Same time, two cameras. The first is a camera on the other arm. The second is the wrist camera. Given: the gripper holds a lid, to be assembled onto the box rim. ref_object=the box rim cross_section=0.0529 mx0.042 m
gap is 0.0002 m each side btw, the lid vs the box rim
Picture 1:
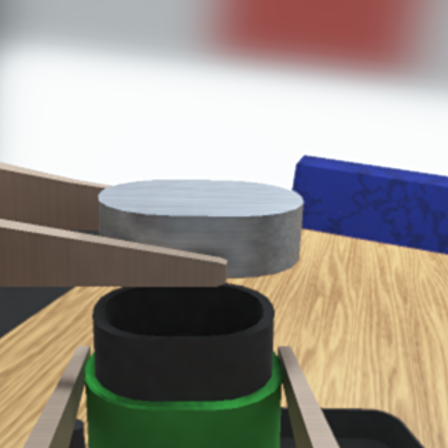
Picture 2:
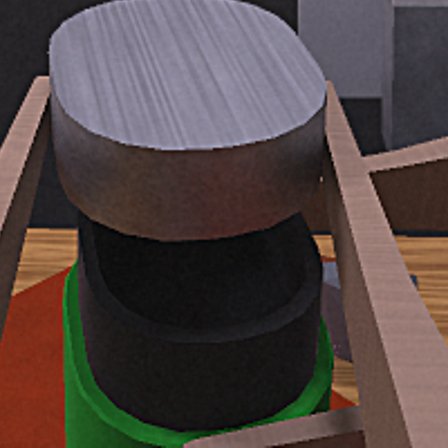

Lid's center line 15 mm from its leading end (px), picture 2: (182, 66)
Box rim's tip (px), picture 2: (195, 233)
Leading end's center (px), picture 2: (182, 140)
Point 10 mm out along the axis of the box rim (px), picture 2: (196, 186)
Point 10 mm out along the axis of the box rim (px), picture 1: (183, 275)
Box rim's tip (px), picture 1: (183, 307)

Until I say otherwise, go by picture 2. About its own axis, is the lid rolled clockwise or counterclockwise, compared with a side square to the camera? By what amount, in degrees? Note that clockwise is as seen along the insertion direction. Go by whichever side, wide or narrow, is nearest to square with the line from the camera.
Counterclockwise, 12.2 degrees
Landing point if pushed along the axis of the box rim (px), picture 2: (180, 219)

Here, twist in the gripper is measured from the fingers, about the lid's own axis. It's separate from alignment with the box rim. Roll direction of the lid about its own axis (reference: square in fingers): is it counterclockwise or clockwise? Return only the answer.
Counterclockwise
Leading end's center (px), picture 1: (199, 250)
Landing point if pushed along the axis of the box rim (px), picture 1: (199, 304)
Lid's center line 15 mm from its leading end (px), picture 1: (200, 199)

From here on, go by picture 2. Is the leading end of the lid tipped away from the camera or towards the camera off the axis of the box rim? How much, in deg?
Towards, 0.9 degrees

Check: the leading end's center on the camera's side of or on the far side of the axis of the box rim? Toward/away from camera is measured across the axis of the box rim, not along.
Far side

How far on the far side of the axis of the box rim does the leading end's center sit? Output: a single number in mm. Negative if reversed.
4.0

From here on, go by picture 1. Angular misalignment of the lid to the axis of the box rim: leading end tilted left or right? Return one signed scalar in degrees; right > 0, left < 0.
-1.0
